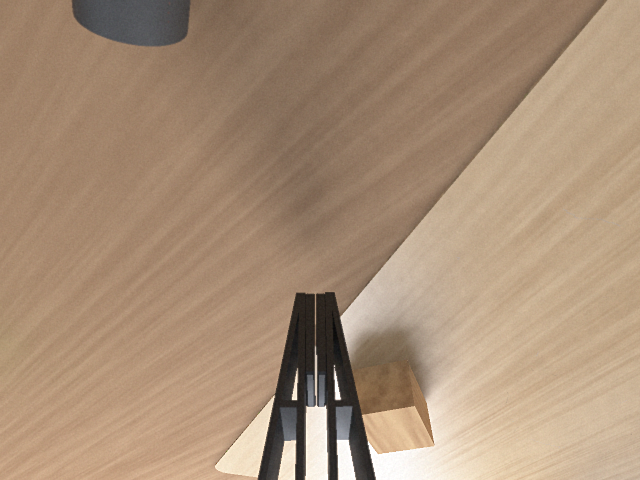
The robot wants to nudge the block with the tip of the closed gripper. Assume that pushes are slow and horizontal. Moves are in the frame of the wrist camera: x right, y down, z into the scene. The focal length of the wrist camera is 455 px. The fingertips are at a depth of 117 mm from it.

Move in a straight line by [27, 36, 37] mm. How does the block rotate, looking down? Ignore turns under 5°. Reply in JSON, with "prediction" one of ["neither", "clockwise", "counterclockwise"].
{"prediction": "clockwise"}

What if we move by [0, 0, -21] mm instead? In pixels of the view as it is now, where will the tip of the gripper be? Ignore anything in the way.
[314, 327]
